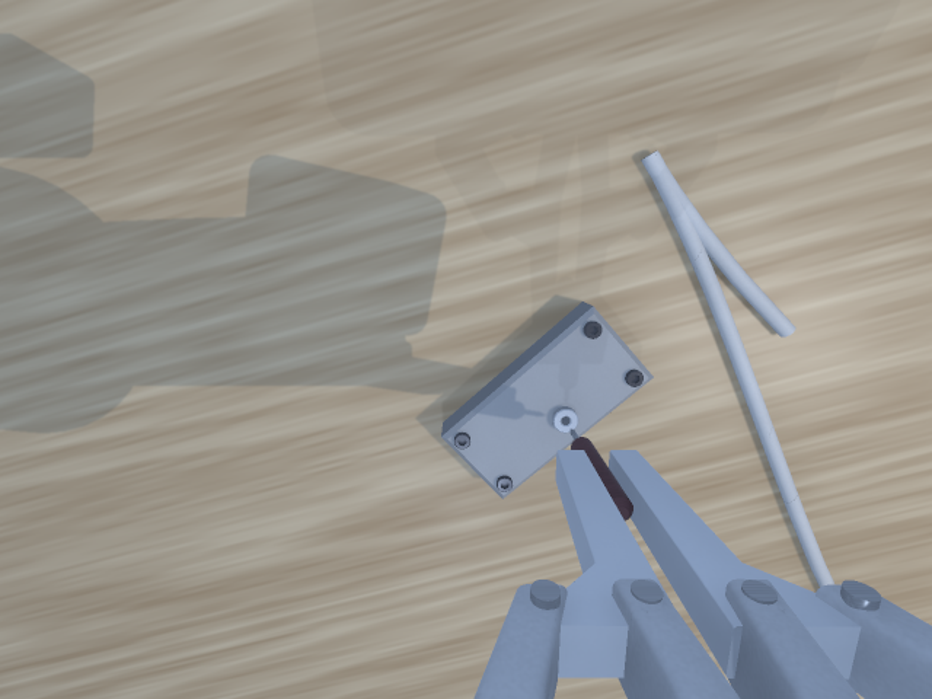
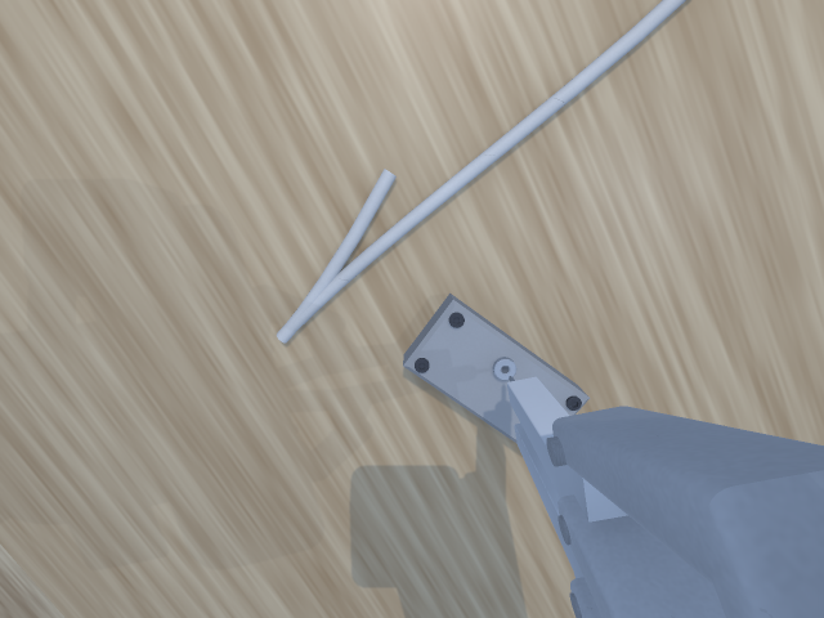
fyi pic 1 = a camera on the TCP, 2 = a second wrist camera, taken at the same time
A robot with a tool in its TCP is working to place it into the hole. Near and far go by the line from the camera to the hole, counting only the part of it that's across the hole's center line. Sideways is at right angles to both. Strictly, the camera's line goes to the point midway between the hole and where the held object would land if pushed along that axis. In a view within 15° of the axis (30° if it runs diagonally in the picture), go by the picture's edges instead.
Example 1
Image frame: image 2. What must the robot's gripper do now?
It's lined up and straight, so slide it straight in.
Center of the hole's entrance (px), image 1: [566, 421]
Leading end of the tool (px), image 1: [570, 428]
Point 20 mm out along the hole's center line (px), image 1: [579, 445]
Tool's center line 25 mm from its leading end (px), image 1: [591, 462]
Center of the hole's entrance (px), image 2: [505, 370]
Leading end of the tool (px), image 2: [509, 376]
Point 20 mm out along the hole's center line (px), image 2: [518, 390]
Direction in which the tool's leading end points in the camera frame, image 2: [0.01, -0.22, 0.98]
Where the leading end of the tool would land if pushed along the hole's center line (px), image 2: [505, 369]
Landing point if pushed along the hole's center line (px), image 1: [566, 421]
